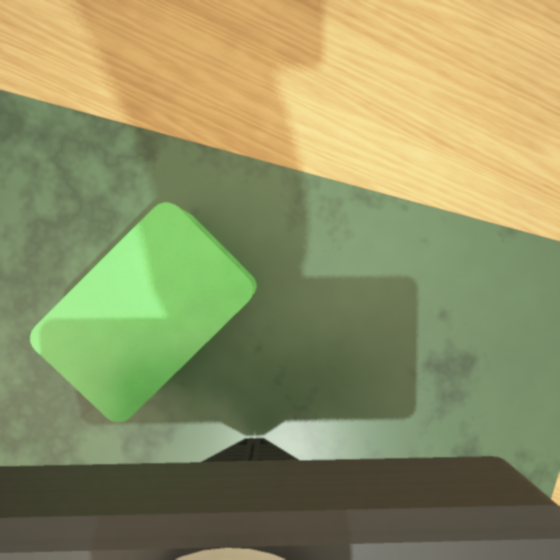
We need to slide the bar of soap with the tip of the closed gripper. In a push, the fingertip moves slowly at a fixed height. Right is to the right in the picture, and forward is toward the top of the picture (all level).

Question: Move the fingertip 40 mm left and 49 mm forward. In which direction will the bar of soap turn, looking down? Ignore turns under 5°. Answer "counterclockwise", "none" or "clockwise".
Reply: clockwise

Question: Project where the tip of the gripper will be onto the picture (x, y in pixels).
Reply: [167, 340]
